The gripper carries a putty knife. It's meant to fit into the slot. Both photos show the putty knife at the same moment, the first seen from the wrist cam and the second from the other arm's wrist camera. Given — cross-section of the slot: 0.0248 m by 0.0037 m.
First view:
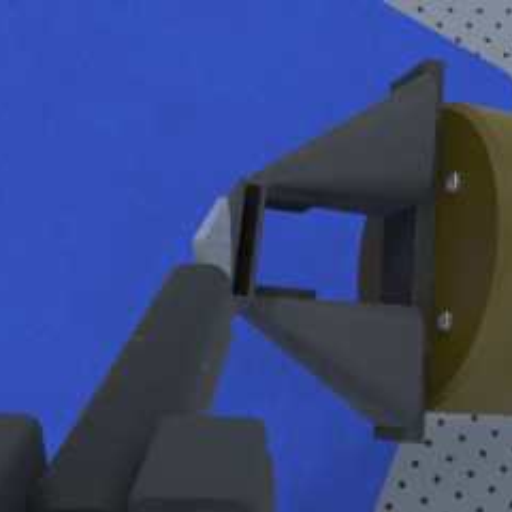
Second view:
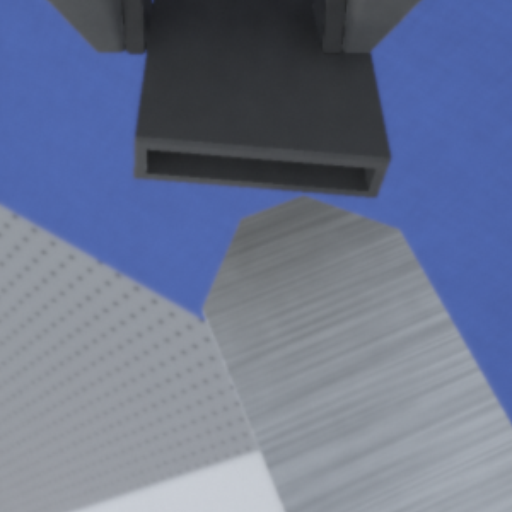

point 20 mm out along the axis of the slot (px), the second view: (264, 330)

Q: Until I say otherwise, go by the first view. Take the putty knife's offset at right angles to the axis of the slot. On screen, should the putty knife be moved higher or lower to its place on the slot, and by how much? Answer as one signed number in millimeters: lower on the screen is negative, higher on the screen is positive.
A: +1.3 mm
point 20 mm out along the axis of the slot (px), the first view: (264, 222)
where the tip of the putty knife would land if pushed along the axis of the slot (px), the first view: (228, 245)
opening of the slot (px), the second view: (260, 171)
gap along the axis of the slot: 0.16 cm
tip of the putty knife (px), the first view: (229, 244)

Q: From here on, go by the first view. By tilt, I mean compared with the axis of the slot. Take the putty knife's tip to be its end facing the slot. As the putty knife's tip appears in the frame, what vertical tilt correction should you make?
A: Tip tilted down

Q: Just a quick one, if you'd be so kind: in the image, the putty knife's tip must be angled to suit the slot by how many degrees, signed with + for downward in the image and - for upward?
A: +22°

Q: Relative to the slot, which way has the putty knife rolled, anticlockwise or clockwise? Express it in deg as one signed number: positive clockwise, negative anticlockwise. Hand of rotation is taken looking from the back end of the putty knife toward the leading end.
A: -10
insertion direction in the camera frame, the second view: [0.01, -0.71, 0.70]
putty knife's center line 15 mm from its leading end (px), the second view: (331, 330)
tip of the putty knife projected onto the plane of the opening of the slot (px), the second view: (271, 197)
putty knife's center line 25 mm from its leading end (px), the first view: (216, 271)

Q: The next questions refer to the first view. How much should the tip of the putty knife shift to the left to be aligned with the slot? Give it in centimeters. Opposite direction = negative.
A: -0.43

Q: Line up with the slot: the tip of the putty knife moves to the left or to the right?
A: right
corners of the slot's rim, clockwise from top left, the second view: (147, 149), (376, 168), (368, 191), (145, 173)
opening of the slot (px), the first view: (246, 240)
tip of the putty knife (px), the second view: (272, 208)

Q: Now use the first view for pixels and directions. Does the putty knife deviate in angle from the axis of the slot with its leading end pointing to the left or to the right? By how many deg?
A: right, 14°

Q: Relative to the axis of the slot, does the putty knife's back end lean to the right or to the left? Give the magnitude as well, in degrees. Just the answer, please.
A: left, 14°

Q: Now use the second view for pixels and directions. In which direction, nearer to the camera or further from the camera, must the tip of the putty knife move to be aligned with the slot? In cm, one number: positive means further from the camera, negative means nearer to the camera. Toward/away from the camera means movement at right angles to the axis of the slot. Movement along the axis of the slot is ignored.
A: -0.44
